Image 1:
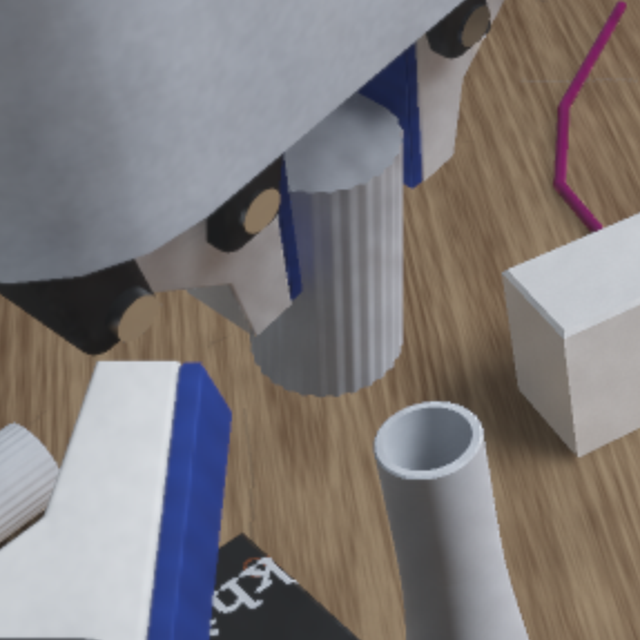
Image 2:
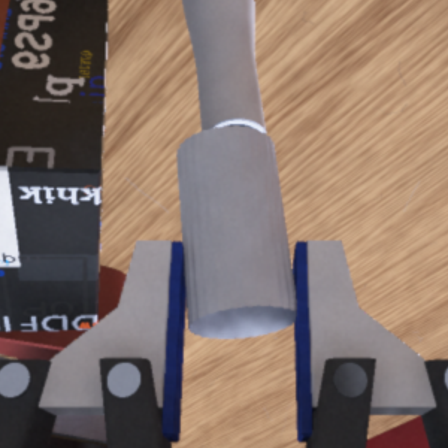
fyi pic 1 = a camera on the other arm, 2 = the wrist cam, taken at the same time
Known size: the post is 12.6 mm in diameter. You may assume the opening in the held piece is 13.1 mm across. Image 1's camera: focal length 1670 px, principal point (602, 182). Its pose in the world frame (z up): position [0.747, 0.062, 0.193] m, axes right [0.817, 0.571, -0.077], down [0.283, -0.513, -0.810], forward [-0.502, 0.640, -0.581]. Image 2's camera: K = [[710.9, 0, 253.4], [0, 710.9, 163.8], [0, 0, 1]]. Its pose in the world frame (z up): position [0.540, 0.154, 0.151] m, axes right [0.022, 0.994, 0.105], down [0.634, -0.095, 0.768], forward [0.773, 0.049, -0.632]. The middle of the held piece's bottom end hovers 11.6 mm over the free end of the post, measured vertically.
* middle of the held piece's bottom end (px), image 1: (326, 340)
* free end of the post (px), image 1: (427, 438)
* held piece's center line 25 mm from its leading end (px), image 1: (320, 174)
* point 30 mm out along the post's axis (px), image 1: (387, 228)
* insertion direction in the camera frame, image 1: [0.08, 0.81, 0.58]
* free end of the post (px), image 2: (234, 141)
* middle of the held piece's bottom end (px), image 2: (225, 151)
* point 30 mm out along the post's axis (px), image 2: (250, 276)
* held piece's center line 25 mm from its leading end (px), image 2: (240, 291)
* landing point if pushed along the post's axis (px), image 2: (220, 103)
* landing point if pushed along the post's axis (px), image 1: (344, 415)
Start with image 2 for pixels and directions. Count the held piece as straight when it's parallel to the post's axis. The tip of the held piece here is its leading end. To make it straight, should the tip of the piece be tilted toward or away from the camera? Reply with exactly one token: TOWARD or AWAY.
AWAY
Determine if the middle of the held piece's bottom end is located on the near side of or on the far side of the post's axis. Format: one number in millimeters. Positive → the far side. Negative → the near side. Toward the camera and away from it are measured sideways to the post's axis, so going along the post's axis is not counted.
-11.0
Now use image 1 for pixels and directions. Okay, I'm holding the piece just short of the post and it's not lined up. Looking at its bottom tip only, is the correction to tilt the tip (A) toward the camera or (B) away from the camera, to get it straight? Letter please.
A
